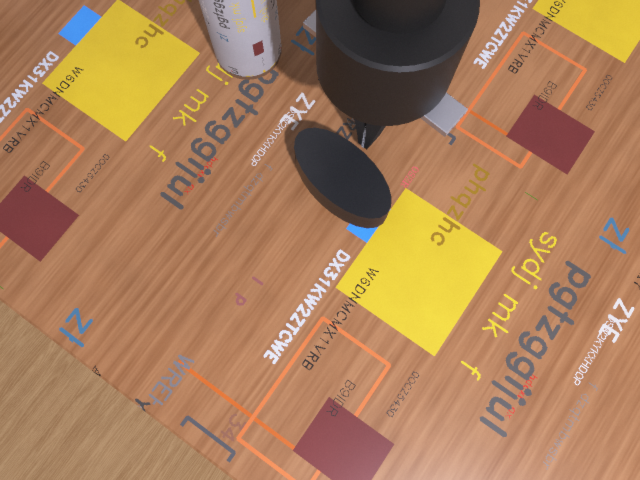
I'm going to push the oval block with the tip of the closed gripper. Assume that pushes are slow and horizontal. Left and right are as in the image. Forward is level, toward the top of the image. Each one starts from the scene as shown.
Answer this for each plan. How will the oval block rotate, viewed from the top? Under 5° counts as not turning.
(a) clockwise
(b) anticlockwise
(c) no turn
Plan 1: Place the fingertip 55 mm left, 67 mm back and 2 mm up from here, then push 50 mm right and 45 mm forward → b
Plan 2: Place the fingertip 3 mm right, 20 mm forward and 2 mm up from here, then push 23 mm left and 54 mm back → c
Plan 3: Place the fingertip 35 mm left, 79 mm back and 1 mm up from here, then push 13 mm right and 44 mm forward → c
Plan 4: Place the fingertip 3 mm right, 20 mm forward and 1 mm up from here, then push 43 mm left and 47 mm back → b
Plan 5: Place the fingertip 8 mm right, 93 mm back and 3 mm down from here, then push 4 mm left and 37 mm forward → b
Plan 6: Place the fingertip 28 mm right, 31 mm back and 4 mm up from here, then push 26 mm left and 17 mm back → a
